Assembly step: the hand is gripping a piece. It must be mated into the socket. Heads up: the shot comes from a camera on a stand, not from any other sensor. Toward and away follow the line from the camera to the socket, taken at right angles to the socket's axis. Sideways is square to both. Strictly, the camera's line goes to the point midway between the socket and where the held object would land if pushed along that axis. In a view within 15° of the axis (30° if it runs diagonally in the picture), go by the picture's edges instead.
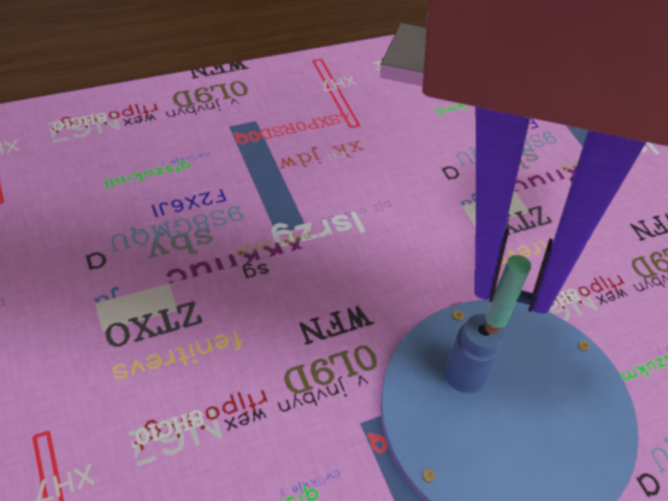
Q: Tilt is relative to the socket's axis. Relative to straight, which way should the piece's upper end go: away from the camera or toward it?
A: Its upper end should go toward the camera.
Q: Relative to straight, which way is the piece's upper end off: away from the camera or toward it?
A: Its upper end is off away from the camera.
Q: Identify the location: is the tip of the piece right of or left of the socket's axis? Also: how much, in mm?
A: right, 2.9 mm
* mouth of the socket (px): (484, 330)
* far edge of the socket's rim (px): (486, 325)
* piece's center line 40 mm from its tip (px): (514, 274)
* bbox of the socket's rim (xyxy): [477, 324, 491, 336]
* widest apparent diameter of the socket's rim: 14 px
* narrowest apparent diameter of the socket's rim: 11 px
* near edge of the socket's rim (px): (482, 335)
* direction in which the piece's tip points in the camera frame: [-0.12, 0.62, 0.78]
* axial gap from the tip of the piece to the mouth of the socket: 2.3 mm
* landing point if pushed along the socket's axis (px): (490, 331)
